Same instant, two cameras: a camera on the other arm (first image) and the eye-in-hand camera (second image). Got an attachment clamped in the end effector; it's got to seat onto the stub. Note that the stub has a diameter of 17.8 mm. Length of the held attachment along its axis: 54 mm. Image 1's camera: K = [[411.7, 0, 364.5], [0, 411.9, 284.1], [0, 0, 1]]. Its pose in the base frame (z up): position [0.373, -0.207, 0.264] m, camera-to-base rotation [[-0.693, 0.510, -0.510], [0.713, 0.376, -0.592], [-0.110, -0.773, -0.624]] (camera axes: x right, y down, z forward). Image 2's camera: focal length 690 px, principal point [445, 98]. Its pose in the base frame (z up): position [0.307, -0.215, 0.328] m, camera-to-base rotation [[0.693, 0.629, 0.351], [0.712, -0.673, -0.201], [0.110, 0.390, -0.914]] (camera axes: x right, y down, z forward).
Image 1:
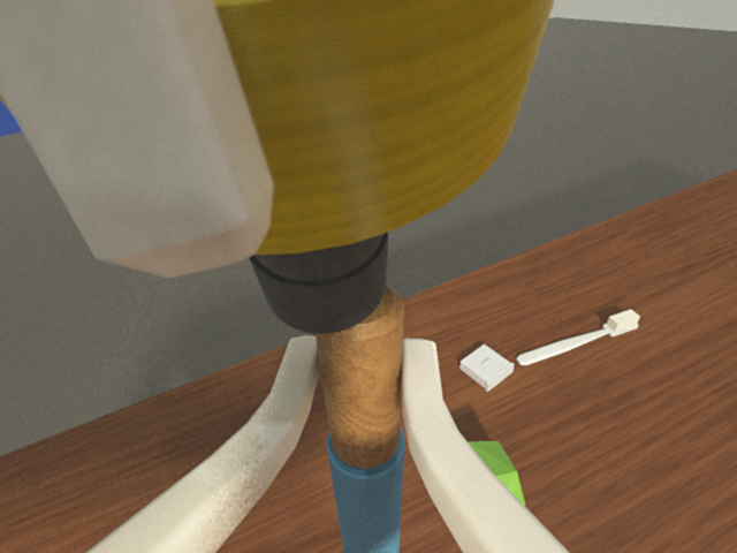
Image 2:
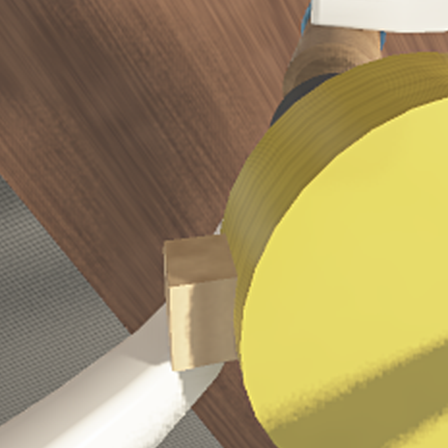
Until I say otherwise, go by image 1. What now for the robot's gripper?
Swing the attachment's back end 18 deg away from the camera, pivoting on its leading end. Move the attachment 6 mm right. Then guide it straight on.

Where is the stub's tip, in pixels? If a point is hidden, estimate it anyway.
[357, 299]

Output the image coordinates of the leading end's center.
[325, 279]

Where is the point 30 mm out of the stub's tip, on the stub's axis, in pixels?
[348, 140]

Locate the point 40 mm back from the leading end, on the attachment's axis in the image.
[287, 58]

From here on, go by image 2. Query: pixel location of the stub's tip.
[332, 94]

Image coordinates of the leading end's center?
[333, 133]

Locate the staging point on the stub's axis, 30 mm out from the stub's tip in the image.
[319, 162]

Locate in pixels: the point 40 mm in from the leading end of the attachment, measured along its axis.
[419, 240]

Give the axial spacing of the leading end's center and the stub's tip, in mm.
5 mm

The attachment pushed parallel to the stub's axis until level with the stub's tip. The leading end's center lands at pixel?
[334, 123]

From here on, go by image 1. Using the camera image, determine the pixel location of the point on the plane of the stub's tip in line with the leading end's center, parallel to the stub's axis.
[327, 300]
